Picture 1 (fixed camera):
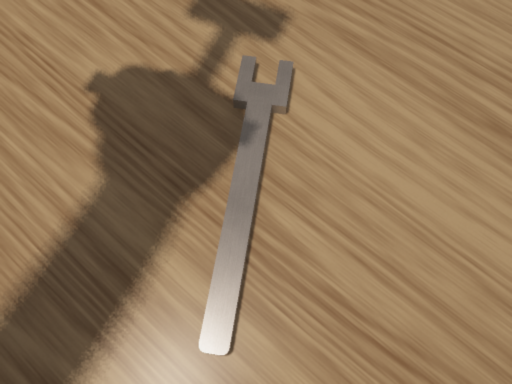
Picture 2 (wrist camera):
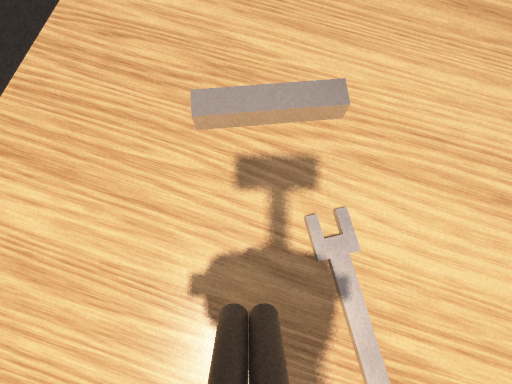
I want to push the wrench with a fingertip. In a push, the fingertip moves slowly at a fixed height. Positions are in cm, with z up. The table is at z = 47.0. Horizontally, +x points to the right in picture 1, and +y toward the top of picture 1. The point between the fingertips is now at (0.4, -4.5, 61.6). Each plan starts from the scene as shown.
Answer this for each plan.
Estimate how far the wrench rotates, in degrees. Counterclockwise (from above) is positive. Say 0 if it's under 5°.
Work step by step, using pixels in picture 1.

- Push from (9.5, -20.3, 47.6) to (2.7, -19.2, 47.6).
Center of mass: (246, 175)
Path: (259, 327) to (151, 309)
Looking along the push, its line passes 10.1 cm left of the center of mass.
Pushing on the left turns it clockwise.
Answer: -24

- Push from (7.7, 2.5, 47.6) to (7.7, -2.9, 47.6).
Center of mass: (246, 175)
Path: (236, 39) to (235, 94)
Looking along the push, its line passes 0.9 cm right of the center of mass.
The fingertip meets that side 81° from head-on, so it slides along it, and the force ends up near the center of mass.
Answer: 0

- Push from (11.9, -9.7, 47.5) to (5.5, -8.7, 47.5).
Center of mass: (246, 175)
Path: (292, 173) to (203, 160)
Looking along the push, its line passes 0.7 cm right of the center of mass.
Pushing on the right turns it counterclockwise.
Answer: 22

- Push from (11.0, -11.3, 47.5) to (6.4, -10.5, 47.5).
Center of mass: (246, 175)
Path: (280, 193) to (214, 184)
Looking along the push, its line passes 1.0 cm left of the center of mass.
Pushing on the left turns it clockwise.
Answer: -24

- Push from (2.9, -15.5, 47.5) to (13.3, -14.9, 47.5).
Center of mass: (246, 175)
Path: (160, 253) to (315, 243)
Looking along the push, its line passes 5.3 cm right of the center of mass.
Pushing on the right turns it counterclockwise.
Answer: 36

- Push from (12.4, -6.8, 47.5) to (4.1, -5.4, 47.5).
Center of mass: (246, 175)
Path: (298, 137) to (187, 122)
Looking along the push, its line passes 3.7 cm right of the center of mass.
Pushing on the right turns it counterclockwise.
Answer: 34

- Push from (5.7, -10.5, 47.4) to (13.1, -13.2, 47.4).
Center of mass: (246, 175)
Path: (205, 184) to (311, 220)
Looking along the push, its line passes 1.6 cm right of the center of mass.
Pushing on the right turns it counterclockwise.
Answer: 35

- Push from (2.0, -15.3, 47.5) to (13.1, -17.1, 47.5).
Center of mass: (246, 175)
Path: (146, 250) to (314, 276)
Looking along the push, its line passes 6.5 cm right of the center of mass.
Pushing on the right turns it counterclockwise.
Answer: 33
